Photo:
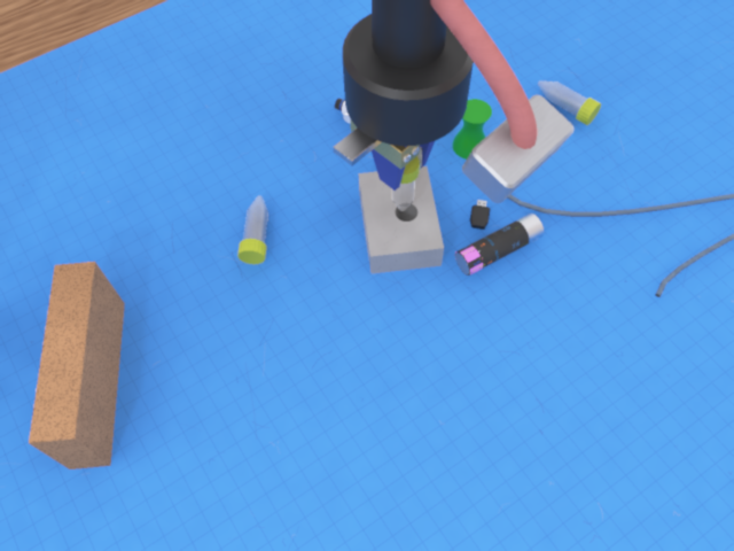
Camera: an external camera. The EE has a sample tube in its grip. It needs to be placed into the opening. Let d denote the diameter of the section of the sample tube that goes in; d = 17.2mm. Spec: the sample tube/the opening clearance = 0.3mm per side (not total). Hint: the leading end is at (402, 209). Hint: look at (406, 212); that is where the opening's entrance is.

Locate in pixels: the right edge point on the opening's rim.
(417, 212)
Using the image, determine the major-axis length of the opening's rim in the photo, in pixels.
23
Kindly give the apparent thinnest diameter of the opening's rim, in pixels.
19
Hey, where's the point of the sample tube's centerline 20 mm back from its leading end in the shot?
(403, 193)
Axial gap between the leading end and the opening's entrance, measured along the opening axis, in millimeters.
0.1 mm
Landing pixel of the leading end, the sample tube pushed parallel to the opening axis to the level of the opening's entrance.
(402, 209)
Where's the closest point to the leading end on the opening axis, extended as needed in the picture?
(406, 212)
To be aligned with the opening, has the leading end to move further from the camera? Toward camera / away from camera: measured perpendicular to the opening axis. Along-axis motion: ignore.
No
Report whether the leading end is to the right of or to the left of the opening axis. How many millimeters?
3.3 mm left
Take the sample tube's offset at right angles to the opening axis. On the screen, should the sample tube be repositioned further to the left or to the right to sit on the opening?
It should be repositioned further to the right.
